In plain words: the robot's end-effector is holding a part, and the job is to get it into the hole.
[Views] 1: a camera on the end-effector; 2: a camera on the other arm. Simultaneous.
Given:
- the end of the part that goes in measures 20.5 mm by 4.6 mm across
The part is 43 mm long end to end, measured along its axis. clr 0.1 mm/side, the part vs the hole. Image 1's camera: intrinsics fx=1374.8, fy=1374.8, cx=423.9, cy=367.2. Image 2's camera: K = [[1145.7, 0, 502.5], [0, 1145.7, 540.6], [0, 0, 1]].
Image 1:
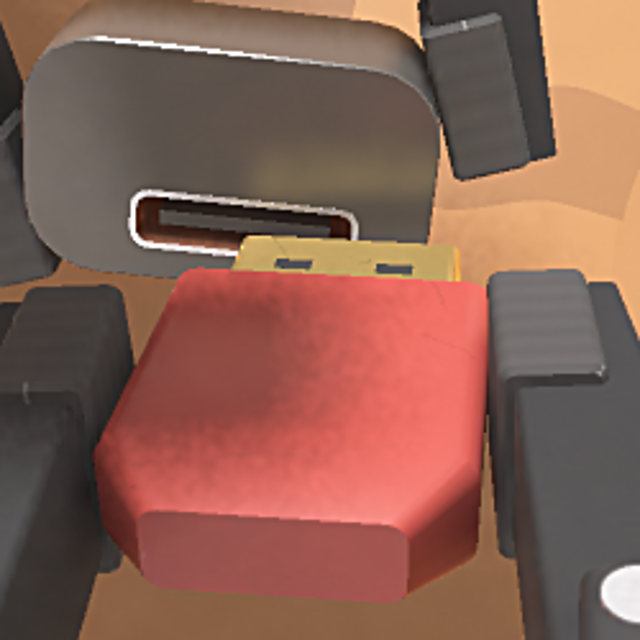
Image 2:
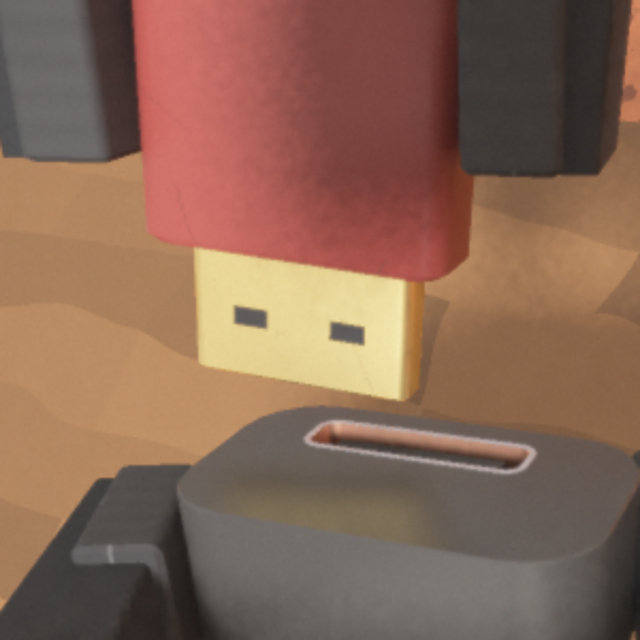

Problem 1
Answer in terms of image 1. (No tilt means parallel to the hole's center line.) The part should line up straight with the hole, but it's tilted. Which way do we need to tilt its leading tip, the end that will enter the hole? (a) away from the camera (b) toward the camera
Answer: a
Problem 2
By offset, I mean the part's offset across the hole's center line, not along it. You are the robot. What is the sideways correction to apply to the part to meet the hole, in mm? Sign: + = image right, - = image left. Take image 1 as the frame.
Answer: -10.5 mm
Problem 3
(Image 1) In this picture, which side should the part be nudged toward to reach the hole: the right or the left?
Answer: It should be nudged toward the left.
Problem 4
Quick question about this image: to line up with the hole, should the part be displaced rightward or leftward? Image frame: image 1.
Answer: It should be displaced leftward.
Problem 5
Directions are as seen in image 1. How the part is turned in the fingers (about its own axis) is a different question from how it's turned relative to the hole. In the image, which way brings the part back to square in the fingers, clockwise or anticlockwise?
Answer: anticlockwise
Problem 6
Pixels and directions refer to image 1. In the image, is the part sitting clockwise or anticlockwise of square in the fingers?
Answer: clockwise
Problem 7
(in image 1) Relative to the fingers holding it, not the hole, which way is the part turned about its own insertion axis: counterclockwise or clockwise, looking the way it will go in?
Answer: Clockwise
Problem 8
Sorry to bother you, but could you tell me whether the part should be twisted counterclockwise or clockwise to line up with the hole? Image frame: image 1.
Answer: Clockwise
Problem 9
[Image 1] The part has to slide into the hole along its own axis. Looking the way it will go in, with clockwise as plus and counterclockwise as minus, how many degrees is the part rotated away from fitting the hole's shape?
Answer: -6°
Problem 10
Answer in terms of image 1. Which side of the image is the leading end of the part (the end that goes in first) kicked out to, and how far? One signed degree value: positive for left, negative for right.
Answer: -5°
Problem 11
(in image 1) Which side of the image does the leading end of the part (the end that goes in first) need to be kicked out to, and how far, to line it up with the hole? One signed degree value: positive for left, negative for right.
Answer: 5°
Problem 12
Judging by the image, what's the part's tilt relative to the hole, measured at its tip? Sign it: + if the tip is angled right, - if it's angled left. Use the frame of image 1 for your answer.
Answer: 5°
